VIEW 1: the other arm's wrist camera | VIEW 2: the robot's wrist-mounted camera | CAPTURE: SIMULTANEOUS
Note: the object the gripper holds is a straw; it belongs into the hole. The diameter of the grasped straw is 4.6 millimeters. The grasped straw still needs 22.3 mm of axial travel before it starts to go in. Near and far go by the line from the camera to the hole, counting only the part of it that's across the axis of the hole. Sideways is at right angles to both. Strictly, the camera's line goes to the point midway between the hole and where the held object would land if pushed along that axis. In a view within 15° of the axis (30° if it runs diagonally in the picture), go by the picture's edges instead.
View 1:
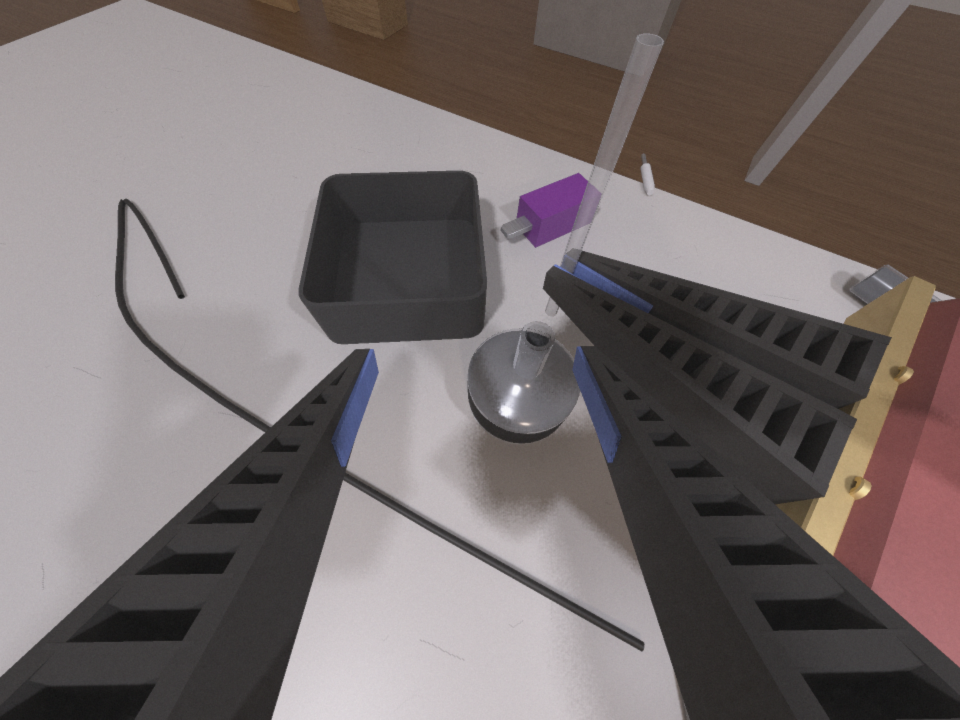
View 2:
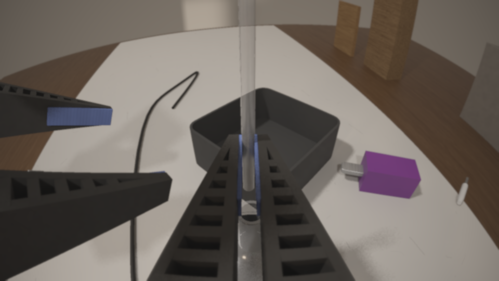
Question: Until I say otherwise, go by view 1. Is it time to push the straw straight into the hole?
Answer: Yes. It's lined up and straight, so guide it straight in.
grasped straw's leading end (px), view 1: (551, 311)
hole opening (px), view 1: (538, 335)
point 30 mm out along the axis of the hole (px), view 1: (552, 293)
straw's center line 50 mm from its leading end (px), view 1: (592, 199)
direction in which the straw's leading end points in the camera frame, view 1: [-0.02, 0.46, 0.89]
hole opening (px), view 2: (251, 212)
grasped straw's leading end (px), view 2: (248, 187)
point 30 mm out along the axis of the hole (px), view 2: (251, 170)
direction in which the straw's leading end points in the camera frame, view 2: [0.00, 0.78, 0.62]
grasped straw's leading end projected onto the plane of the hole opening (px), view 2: (249, 216)
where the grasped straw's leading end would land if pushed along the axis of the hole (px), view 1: (540, 340)
